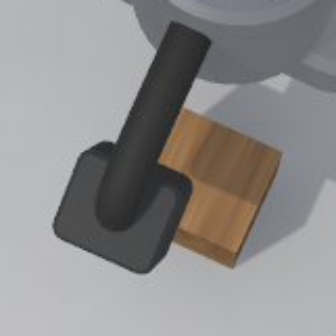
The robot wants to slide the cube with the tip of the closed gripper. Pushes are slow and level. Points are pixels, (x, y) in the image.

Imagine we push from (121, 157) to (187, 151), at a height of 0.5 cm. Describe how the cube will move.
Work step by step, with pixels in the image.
In the image, it goes mostly right.
The center of mass is at (207, 189). Projected to the push's height, it's at (206, 197).
The push's line passes above the center of mass.
Pushing right, above the center of mass, turns it clockwise.
Answer: It slides, and turns clockwise by about 20° (seen from above).
